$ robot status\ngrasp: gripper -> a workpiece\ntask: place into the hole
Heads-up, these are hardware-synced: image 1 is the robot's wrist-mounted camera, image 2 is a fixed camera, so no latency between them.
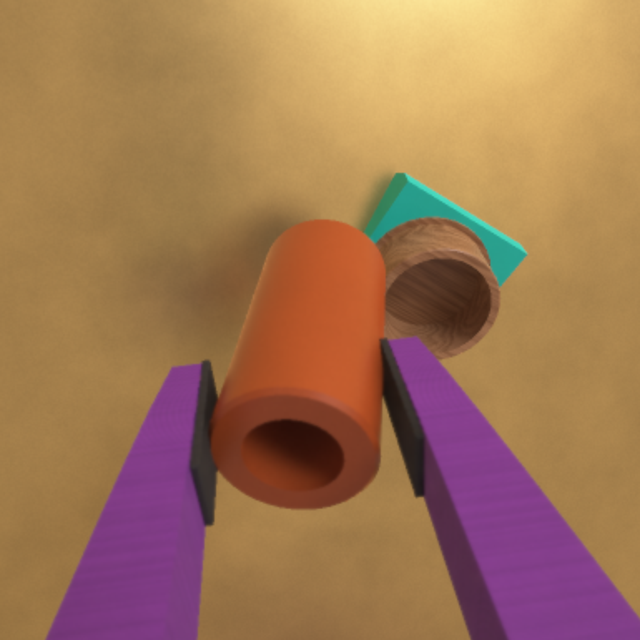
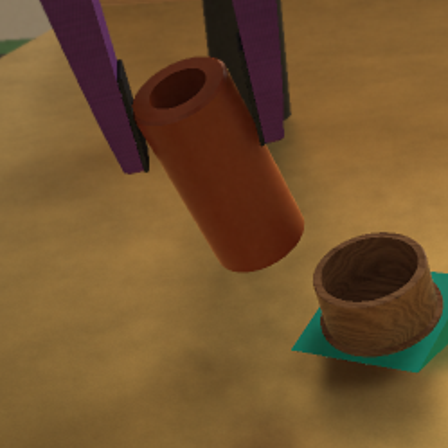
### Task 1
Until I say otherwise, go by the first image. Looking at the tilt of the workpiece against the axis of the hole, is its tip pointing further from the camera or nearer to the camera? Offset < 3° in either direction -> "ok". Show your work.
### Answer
Tip at (325, 275)
50 mm back along its center line: (304, 388)
If it were straight, that would be at (332, 375)
The difference has a component of 7.2 px further from the camera
At about 3.66 px/mm, that's 7.2 / 3.66 = 2.0 mm
Its rear end leans asin(2.0 / 50) = 2° that way, so its tip points nearer to the camera
Final answer: ok

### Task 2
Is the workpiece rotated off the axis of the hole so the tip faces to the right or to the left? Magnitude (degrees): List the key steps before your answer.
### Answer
Tip at (325, 275)
50 mm back along its center line: (304, 388)
If it were straight, that would be at (332, 375)
The difference has a component of 30.8 px to the left
At about 4.44 px/mm, that's 30.8 / 4.44 = 6.9 mm
Its rear end leans asin(6.9 / 50) = 8° that way, so its tip points to the right
Final answer: right, 8°

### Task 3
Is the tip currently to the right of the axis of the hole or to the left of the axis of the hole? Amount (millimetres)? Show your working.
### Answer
Tip at (325, 275), hole at (436, 308)
Gap along the axis ≈ 11.5 mm
Pushed straight in, it lands at (323, 258)
Its miss has a component of 97.9 px to the left
Scale that way ≈ 3.2 px/mm
Offset = 97.9 / 3.2 = 30.6 mm
Final answer: left, 30.6 mm

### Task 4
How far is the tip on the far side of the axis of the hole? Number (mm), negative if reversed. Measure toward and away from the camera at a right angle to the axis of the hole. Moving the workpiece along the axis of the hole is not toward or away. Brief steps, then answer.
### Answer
The first image: tip at (325, 275), hole at (436, 308)
The second image: tip at (259, 237), hole at (368, 268)
Let g be the gap along the axis, d the offset away from the first image's camera, and s the offset to the right in the first image
s ≈ -30.6 mm
In the first image it looks -20.4 mm out along the axis: 0.53 g + 0.84 d + 0.12 s = -20.4
In the second image it looks 21.8 mm out along the axis: 0.79 g - 0.61 d + 0.12 s = 21.8
Solving: g = 11.3 mm, d = -27.1 mm
Final answer: -27.1
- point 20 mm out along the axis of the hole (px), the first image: (449, 341)
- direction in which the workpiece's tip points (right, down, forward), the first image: [0.09, -0.61, 0.79]
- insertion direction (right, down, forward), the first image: [-0.03, -0.55, 0.84]
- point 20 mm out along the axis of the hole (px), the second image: (356, 224)
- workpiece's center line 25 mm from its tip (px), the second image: (232, 188)
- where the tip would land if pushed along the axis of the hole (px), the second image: (268, 261)

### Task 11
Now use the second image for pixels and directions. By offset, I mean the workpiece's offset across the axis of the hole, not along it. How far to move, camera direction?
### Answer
22.5 mm toward the camera.

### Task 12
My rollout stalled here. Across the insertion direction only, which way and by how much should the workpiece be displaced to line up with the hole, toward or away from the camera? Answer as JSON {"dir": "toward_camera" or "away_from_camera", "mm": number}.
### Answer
{"dir": "toward_camera", "mm": 22.5}

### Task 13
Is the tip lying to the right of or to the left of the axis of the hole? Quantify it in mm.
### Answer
left, 34.0 mm

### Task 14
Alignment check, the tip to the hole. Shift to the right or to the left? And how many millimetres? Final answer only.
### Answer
right, 34.0 mm
